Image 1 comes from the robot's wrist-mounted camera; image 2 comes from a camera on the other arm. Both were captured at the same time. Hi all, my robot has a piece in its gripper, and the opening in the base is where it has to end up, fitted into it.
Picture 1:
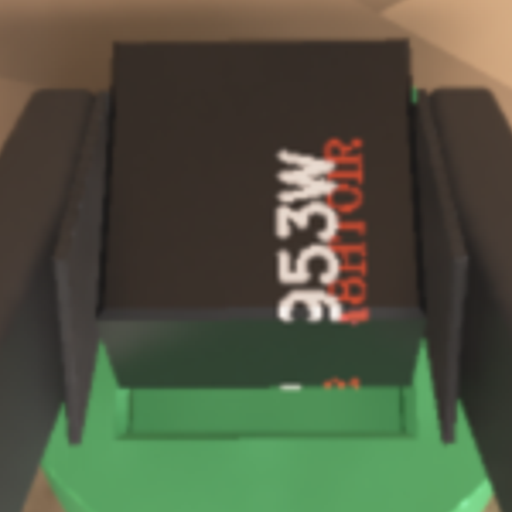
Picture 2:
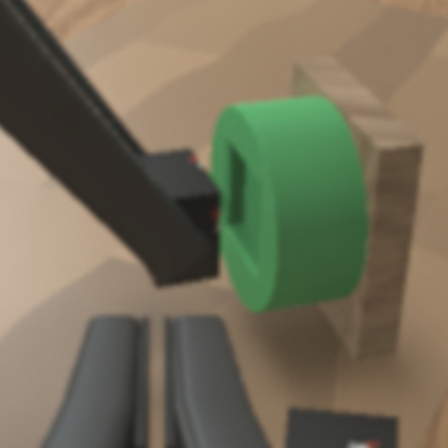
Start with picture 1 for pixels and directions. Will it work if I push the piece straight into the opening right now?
Yes. It's lined up and straight, so slide it straight in.

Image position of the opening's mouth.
(265, 297)

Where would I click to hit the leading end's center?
(264, 256)

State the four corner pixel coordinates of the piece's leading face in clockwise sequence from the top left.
(139, 142), (390, 140), (402, 382), (127, 383)

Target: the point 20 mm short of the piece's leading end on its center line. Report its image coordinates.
(261, 173)

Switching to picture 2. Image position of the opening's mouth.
(241, 207)

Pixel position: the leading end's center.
(206, 212)

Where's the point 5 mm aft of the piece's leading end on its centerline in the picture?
(191, 214)

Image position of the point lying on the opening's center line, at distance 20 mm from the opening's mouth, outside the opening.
(180, 215)

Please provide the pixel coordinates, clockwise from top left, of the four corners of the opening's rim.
(227, 141), (259, 185), (255, 275), (225, 225)

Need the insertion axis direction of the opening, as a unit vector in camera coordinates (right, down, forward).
[0.97, -0.16, 0.20]

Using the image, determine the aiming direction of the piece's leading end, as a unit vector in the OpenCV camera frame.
[0.96, -0.16, 0.21]

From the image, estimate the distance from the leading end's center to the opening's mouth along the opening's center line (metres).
0.011 m

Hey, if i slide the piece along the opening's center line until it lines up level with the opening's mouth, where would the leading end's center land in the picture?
(241, 207)

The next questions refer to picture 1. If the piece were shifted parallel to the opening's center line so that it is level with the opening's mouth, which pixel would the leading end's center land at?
(265, 296)
